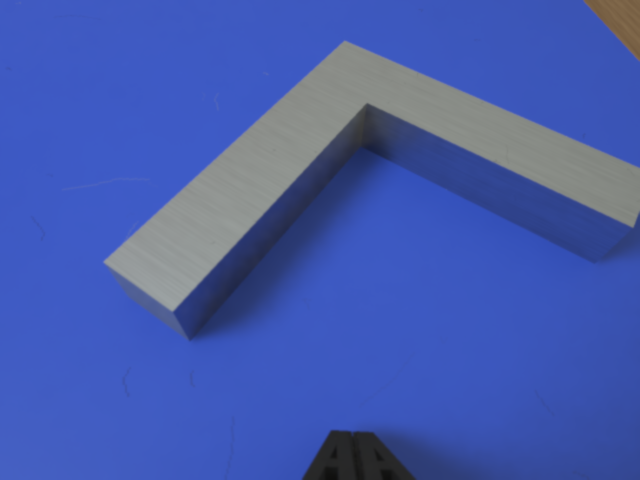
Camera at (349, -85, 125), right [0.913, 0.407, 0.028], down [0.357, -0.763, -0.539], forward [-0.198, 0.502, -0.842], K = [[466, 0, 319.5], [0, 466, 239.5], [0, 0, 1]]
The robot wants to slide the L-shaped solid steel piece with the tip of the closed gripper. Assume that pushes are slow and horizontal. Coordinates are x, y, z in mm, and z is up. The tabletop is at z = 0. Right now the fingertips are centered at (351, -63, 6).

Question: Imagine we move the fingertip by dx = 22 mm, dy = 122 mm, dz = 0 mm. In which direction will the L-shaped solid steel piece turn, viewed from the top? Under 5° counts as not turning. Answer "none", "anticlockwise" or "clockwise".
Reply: anticlockwise
